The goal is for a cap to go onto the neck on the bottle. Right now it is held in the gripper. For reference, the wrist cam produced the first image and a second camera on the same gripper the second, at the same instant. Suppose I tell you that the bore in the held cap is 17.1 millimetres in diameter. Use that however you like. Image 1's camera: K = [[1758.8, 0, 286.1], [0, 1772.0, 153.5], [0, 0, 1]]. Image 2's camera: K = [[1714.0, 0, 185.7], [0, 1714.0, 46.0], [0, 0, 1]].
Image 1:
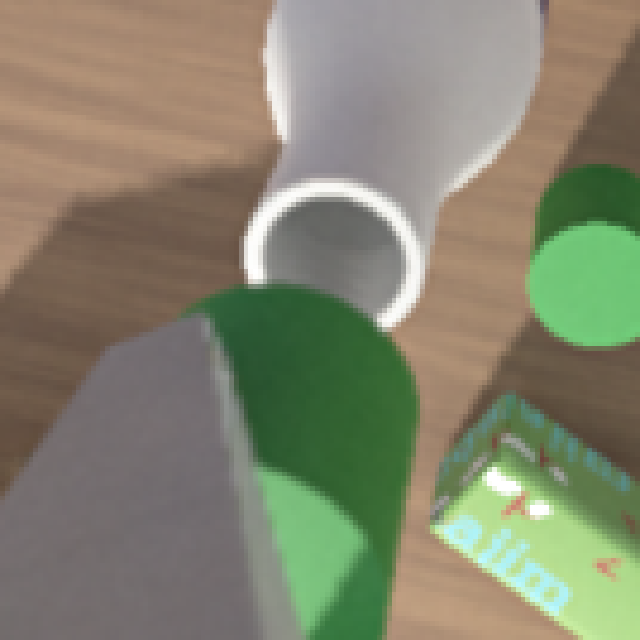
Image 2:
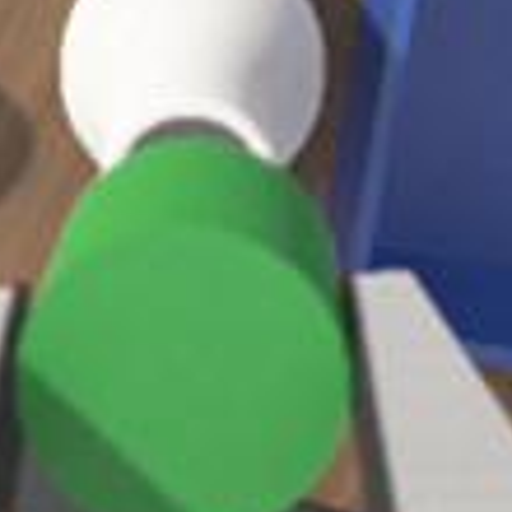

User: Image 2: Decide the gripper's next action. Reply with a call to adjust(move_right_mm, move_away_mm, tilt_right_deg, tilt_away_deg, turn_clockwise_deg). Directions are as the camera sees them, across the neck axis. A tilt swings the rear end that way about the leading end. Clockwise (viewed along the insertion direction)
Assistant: adjust(-0.6, 0.0, 2, 0, 0)
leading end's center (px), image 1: (283, 400)
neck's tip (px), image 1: (333, 262)
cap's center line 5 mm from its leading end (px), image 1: (272, 439)
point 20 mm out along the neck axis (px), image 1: (294, 382)
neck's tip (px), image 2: (189, 187)
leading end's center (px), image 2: (195, 272)
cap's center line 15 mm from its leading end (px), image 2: (186, 344)
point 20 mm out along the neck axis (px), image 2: (187, 256)
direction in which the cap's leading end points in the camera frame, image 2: [0.05, -0.19, 0.98]
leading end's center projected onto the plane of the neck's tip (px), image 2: (196, 187)
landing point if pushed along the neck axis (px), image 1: (331, 255)
